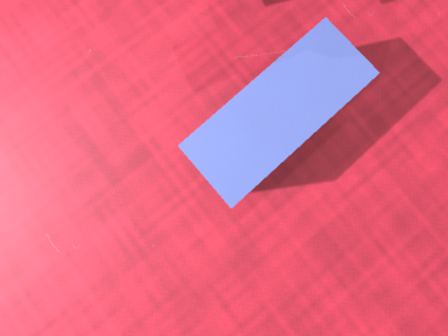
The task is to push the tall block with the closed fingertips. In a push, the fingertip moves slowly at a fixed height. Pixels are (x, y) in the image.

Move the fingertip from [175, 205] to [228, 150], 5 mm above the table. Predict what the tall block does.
It slides along with almost no turn.
